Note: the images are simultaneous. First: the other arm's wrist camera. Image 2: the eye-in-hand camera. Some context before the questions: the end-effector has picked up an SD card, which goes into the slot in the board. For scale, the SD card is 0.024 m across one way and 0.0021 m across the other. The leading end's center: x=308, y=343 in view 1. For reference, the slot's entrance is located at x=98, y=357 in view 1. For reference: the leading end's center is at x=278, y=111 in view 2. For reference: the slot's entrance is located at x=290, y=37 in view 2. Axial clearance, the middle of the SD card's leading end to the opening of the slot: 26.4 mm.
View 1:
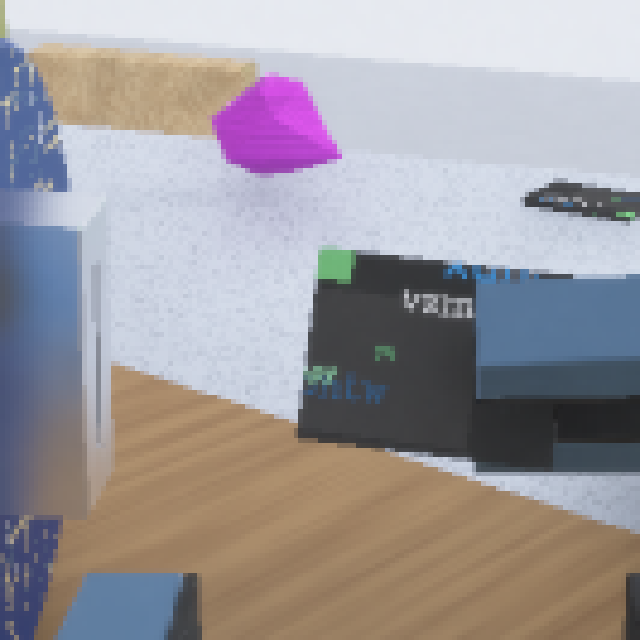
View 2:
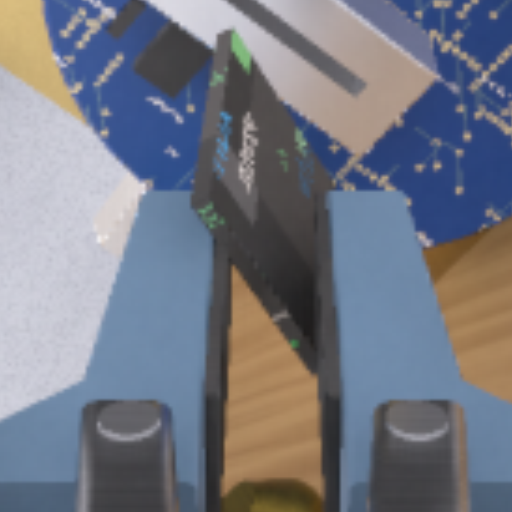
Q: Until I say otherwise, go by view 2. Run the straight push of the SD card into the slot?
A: Not yet. Tilt the SD card's tail end 3 degrees right and 6 degrees closer to the camera, pivoting on its leading end. Twist it 22 degrees counterclockwise, as seen from its tail end. Shift the SD card 1.7 mm right and 2.9 mm farther from the camera. Then guide it straight in.
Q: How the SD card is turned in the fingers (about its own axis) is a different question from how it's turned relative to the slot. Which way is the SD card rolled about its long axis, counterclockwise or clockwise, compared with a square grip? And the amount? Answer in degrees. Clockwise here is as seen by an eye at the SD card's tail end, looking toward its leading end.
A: counterclockwise, 29 degrees
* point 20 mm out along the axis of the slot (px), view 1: x=256, y=367
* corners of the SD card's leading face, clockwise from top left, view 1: x=319, y=246, x=322, y=248, x=298, y=438, x=295, y=438
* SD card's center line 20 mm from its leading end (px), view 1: x=466, y=362
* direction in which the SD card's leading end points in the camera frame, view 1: [-0.98, -0.13, 0.13]
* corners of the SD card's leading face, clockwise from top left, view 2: x=217, y=33, x=233, y=26, x=335, y=184, x=319, y=191
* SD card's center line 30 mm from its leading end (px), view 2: x=263, y=278
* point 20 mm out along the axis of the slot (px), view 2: x=293, y=107
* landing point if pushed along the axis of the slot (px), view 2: x=276, y=17
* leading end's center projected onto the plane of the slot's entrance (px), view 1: x=99, y=330
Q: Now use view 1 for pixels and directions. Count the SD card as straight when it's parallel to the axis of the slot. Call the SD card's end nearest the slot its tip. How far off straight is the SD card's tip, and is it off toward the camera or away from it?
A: 6°, away from the camera
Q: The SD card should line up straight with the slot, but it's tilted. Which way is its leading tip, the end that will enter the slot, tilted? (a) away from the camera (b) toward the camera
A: a
